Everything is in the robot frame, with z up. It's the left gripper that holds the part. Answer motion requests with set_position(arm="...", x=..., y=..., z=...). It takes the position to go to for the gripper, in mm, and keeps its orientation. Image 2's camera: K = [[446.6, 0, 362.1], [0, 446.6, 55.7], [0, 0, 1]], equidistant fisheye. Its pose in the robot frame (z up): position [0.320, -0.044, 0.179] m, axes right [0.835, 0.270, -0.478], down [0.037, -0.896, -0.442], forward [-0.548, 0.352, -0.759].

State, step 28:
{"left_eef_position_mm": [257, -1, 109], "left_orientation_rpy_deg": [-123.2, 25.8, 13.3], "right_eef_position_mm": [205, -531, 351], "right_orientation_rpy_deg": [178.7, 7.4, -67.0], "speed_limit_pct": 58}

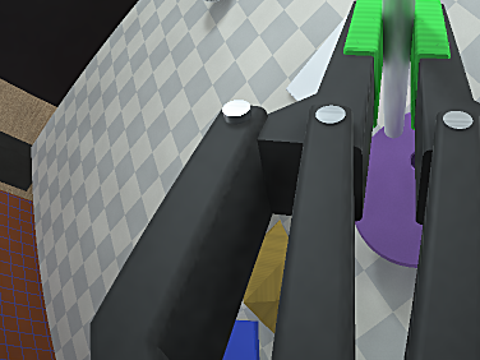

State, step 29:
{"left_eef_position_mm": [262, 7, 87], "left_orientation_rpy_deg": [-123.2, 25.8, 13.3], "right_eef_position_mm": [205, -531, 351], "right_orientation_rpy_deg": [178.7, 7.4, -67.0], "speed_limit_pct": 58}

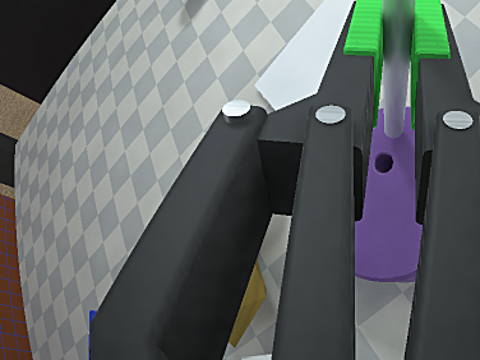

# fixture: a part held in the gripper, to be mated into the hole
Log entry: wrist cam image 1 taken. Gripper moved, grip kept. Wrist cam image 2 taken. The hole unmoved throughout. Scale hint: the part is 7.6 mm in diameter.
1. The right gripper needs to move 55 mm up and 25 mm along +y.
set_position(arm="right", x=205, y=-506, z=406)
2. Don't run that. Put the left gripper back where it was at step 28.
set_position(arm="left", x=257, y=-1, z=109)
